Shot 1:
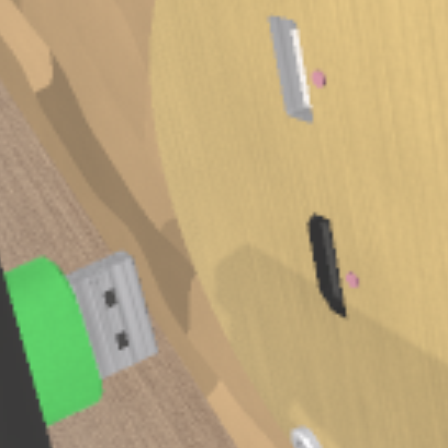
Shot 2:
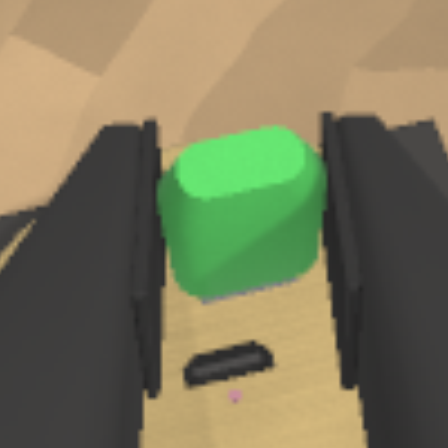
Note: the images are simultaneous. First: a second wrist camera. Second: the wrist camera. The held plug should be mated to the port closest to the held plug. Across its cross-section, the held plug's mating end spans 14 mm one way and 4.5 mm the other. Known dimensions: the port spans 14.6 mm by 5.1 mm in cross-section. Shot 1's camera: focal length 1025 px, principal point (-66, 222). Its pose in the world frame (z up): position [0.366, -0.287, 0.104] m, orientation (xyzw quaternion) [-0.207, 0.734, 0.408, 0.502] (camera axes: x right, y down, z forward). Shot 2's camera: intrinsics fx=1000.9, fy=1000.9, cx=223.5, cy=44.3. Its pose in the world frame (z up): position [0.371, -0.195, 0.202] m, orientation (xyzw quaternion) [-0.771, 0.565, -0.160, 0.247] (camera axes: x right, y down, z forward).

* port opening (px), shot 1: (325, 264)
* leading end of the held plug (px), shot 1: (138, 298)
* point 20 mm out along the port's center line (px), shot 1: (187, 328)
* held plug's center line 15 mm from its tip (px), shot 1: (30, 348)
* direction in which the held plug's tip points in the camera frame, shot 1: [0.91, -0.39, 0.16]
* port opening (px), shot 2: (227, 363)
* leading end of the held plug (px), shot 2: (245, 279)
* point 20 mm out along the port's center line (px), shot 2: (223, 321)
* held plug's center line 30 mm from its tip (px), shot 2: (241, 186)
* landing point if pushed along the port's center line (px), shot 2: (248, 332)
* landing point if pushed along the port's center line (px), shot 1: (300, 224)
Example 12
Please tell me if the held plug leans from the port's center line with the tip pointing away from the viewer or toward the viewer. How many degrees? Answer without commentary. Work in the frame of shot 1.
0°
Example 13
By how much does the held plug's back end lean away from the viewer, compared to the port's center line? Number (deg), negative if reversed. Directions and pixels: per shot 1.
0
